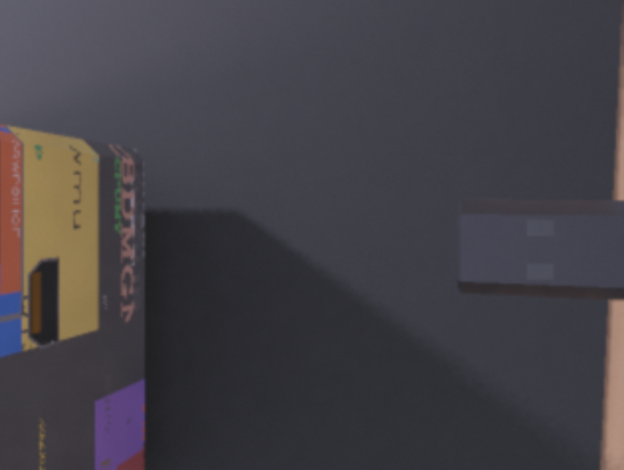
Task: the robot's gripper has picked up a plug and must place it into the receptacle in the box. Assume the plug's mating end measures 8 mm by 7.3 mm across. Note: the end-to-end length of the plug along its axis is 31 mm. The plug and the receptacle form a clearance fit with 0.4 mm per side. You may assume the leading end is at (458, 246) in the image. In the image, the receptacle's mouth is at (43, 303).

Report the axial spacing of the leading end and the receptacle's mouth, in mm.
37 mm
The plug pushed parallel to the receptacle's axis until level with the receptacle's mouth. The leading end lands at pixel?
(48, 237)
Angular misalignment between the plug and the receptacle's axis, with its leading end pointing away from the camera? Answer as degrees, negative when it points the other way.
0
